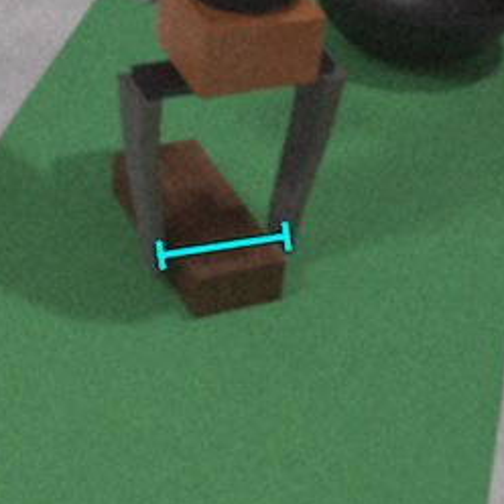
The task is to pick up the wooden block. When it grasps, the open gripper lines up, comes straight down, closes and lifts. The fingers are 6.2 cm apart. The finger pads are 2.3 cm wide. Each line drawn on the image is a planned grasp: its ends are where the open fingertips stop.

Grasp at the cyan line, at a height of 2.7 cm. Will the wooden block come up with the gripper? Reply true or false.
false
